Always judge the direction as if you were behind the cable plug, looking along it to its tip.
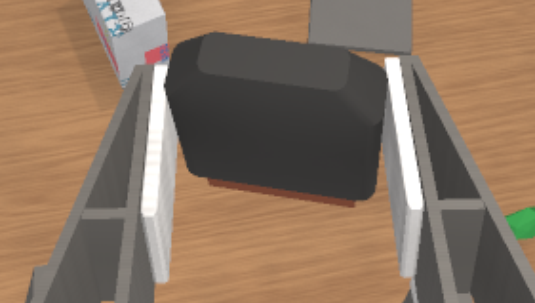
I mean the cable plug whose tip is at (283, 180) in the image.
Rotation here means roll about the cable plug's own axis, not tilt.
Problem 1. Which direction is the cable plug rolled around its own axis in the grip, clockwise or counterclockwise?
Clockwise
